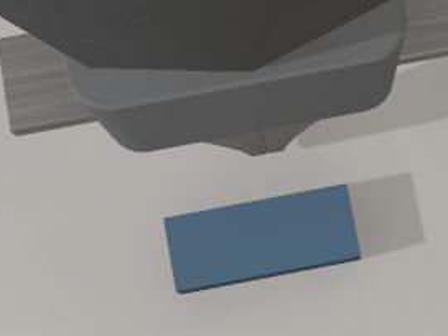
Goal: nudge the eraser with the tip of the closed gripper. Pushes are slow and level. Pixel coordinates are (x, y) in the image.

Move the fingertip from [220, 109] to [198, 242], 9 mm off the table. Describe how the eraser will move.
It slides, and turns counterclockwise by about 25° (seen from above).
